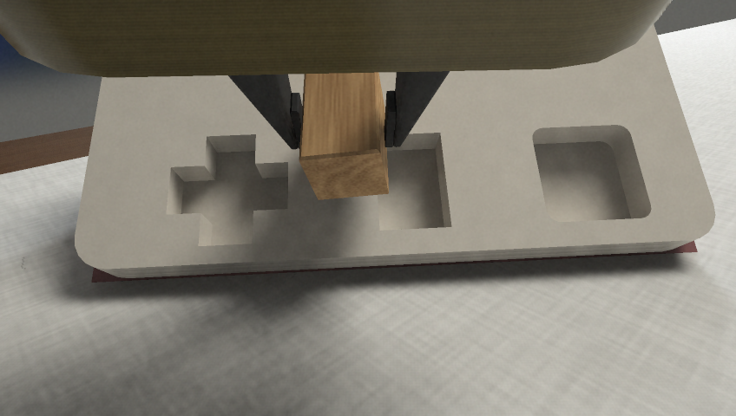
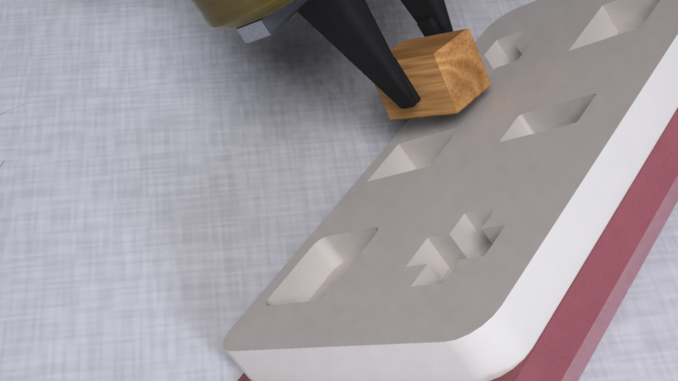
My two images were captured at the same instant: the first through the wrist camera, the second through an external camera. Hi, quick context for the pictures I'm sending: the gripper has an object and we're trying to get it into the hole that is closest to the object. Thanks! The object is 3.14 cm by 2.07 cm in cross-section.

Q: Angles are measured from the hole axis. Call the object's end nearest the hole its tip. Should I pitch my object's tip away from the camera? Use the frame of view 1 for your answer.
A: Yes.
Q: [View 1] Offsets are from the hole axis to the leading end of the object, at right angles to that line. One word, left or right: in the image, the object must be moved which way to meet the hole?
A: right
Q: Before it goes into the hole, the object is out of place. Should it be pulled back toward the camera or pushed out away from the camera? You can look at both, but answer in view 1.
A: Pulled back
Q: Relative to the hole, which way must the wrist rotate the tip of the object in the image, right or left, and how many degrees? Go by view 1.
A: Left, 9 degrees
